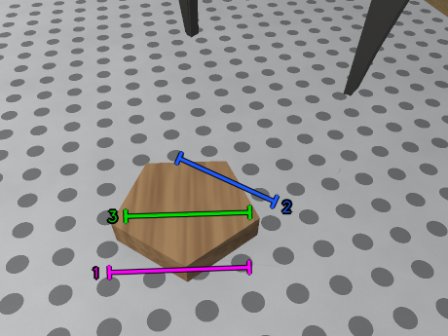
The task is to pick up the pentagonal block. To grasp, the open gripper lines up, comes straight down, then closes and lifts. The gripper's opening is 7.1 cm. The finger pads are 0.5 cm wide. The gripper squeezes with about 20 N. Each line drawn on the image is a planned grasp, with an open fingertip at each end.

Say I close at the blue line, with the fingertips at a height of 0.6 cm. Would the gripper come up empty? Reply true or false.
true
